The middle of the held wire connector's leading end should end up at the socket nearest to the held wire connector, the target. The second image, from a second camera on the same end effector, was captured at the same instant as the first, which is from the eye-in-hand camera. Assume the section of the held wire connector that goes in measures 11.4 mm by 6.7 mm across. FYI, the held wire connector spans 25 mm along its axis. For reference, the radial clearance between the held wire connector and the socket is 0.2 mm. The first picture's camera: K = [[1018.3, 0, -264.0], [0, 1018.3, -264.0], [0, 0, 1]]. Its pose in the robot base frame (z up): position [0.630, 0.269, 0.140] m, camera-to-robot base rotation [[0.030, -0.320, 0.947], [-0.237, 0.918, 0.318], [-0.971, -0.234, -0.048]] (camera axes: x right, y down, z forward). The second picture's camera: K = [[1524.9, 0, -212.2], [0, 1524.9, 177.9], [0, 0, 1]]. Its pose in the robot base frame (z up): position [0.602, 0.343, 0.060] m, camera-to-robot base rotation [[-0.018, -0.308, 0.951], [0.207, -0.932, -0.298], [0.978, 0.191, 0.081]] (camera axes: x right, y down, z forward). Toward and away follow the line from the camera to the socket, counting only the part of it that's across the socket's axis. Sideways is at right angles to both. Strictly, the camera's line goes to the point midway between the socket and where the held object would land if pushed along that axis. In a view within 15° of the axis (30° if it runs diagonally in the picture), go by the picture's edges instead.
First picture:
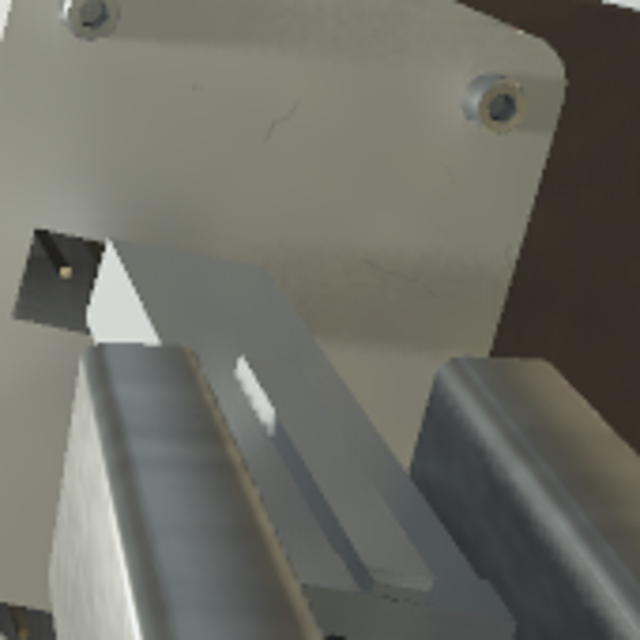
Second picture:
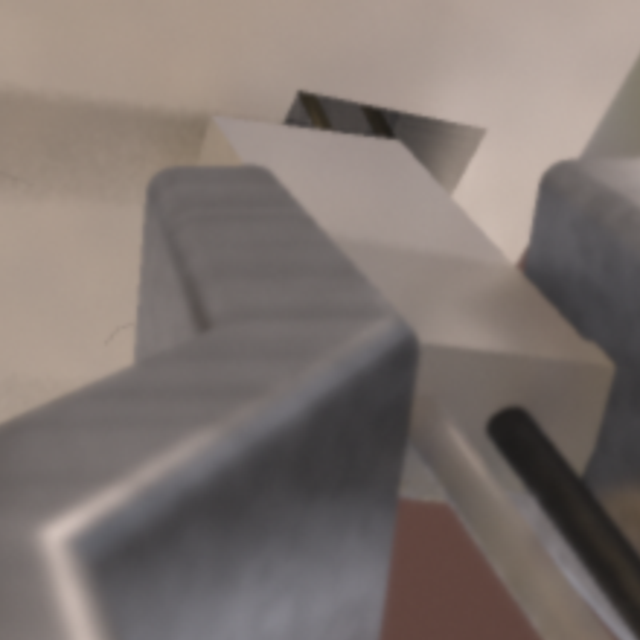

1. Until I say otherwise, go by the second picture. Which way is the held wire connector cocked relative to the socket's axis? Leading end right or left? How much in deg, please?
left, 7°

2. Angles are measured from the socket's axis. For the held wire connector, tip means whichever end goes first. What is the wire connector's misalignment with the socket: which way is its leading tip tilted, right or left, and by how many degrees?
Left, 7 degrees

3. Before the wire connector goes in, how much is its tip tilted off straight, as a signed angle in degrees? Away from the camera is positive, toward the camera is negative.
+5°

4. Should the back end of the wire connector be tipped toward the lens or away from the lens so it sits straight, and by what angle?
Away from the lens, 5°

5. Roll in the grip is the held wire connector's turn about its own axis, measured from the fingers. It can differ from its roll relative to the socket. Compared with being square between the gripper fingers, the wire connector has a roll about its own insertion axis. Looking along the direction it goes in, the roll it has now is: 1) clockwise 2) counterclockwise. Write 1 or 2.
1

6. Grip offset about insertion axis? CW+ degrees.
+9°

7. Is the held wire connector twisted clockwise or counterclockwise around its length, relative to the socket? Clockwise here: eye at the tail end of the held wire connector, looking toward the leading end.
counterclockwise

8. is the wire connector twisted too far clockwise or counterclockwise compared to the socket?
counterclockwise

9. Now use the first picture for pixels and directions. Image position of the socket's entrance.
(99, 289)

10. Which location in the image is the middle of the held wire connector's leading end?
(172, 289)

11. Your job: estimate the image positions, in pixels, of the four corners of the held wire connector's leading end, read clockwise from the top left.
(107, 235), (262, 263), (237, 342), (84, 314)

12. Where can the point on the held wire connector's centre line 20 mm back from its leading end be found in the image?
(320, 560)

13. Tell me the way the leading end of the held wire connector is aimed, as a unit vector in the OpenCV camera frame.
[0.03, -0.19, 0.98]

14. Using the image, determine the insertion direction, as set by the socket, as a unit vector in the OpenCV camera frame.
[-0.03, -0.06, 1.00]

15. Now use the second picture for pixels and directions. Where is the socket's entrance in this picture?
(369, 159)

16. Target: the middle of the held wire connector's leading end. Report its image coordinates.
(287, 177)

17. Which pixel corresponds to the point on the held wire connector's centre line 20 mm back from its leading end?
(420, 359)

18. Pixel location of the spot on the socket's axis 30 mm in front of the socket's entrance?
(564, 531)

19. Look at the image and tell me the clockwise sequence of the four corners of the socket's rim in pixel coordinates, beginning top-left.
(298, 90), (488, 129), (436, 224), (253, 188)

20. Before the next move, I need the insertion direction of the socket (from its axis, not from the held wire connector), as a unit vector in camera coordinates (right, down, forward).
[0.04, -0.55, 0.84]

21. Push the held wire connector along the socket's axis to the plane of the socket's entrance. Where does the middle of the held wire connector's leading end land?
(283, 167)

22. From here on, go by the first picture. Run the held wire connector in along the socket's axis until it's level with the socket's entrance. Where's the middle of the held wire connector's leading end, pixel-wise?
(166, 280)
